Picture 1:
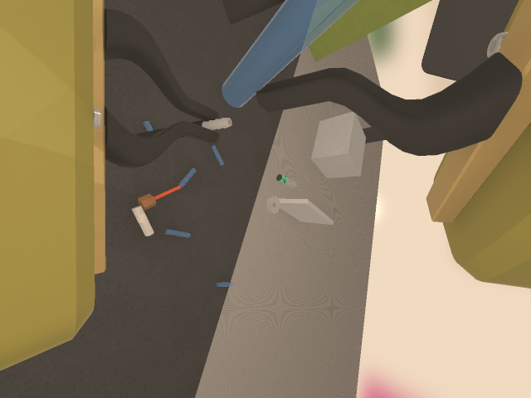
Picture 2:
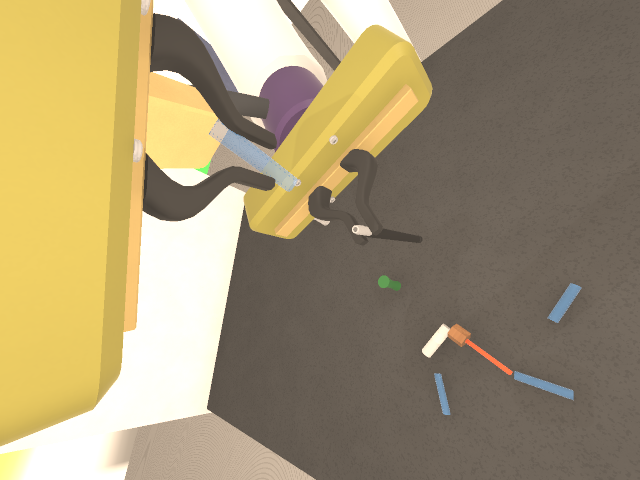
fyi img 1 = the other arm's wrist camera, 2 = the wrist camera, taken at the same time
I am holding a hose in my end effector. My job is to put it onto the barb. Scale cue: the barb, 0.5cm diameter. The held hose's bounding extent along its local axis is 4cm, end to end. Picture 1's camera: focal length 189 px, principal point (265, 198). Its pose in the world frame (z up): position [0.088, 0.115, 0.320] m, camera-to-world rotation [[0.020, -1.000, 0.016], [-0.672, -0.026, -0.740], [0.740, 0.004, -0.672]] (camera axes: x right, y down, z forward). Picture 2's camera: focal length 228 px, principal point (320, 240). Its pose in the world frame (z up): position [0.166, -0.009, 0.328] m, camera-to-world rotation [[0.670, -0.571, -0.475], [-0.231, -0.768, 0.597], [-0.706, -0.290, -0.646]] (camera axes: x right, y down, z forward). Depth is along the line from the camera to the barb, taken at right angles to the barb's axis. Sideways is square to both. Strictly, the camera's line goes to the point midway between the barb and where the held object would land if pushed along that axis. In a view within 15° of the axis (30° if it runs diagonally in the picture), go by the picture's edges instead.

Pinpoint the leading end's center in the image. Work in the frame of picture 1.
(233, 94)

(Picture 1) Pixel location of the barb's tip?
(229, 122)

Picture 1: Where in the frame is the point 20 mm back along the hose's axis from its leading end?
(274, 50)

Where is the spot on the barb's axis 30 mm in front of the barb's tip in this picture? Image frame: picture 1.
(288, 111)

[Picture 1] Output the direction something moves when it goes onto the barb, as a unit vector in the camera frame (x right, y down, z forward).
[-0.91, -0.01, 0.41]

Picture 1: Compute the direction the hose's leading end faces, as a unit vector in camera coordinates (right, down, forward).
[-0.57, 0.03, 0.82]

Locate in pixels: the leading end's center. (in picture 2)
(292, 185)

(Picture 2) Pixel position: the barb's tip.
(355, 229)

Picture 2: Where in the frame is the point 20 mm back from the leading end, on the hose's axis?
(256, 158)

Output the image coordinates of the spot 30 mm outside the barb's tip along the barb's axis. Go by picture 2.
(319, 223)

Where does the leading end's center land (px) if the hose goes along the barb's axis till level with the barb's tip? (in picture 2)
(320, 194)

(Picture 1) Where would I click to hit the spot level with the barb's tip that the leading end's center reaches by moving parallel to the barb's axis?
(180, 108)

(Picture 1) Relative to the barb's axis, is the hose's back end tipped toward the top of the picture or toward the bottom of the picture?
Up

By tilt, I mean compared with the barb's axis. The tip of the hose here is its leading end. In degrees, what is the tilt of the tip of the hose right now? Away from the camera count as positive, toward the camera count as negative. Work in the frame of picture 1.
+27°

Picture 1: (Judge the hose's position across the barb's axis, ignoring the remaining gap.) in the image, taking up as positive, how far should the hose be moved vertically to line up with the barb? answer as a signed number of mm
-8.7 mm

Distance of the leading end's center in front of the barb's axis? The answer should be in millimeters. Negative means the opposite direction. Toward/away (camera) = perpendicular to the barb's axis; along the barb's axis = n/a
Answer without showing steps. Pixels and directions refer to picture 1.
29.0

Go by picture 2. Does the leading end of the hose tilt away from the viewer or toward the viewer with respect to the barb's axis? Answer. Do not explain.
Toward

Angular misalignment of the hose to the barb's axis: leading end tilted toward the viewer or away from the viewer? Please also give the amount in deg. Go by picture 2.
Toward, 24°

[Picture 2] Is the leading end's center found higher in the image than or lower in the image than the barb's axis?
Higher

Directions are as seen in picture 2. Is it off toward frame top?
Yes
